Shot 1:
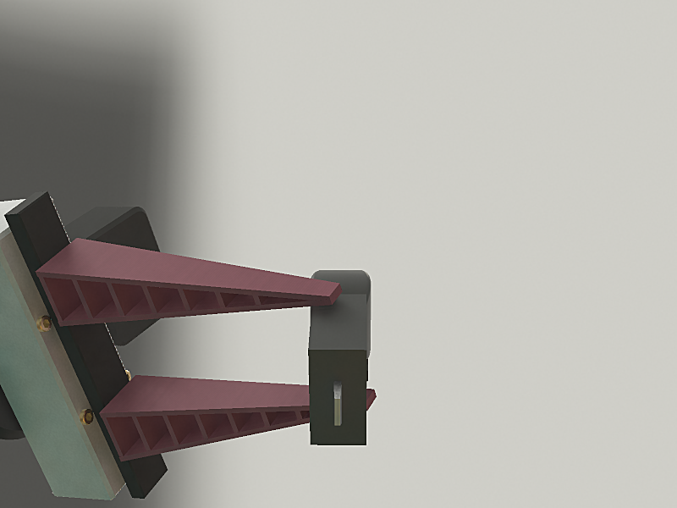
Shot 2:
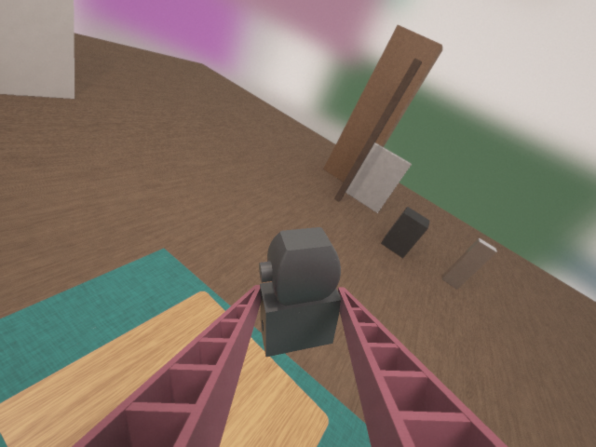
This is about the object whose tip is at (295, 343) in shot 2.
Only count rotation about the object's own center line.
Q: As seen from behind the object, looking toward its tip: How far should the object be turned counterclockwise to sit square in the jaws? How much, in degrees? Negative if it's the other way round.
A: -16
